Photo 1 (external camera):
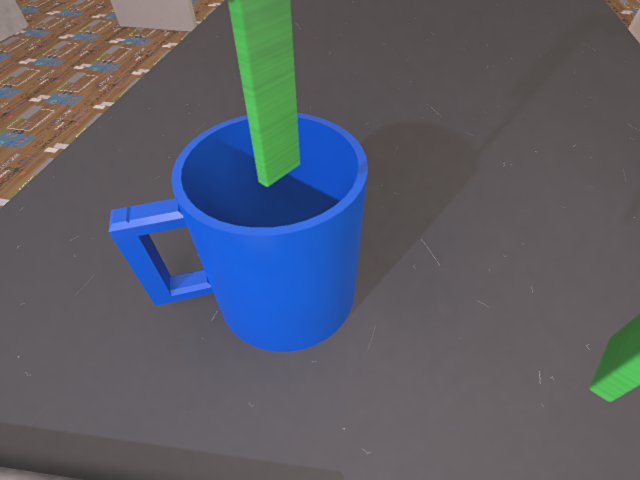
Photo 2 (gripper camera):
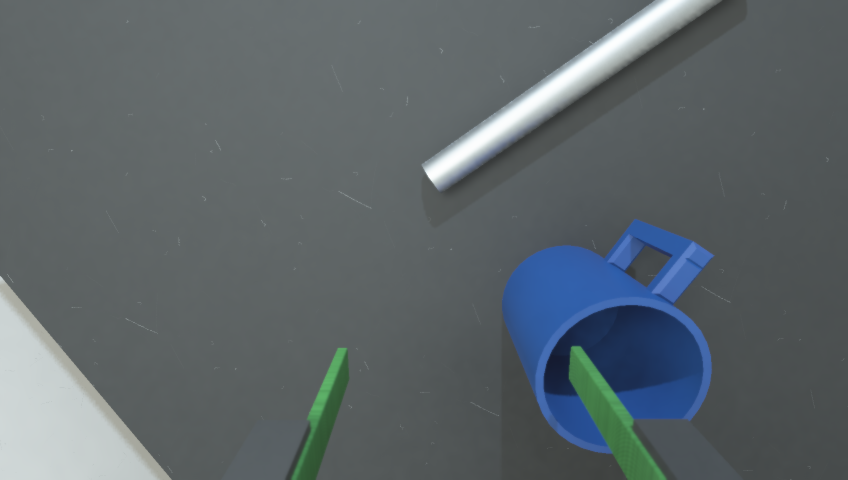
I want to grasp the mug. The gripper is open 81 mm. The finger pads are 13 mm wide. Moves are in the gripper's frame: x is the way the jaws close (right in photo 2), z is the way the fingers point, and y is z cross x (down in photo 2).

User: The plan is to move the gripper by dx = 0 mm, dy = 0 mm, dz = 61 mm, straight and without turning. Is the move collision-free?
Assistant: No

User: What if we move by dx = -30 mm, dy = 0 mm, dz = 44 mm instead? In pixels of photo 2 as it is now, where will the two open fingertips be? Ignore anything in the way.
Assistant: (301, 316) and (474, 314)

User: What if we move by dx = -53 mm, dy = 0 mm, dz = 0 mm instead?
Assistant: (205, 364) and (423, 363)

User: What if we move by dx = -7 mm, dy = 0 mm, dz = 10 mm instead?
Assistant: (334, 351) and (542, 350)

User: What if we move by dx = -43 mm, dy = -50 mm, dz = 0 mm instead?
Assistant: (216, 232) and (452, 230)

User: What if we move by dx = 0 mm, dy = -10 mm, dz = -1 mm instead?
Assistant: (346, 340) and (572, 338)

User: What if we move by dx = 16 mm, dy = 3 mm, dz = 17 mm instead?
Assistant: (395, 349) and (595, 348)

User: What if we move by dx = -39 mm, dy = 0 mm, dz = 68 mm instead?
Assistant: (298, 297) and (452, 296)
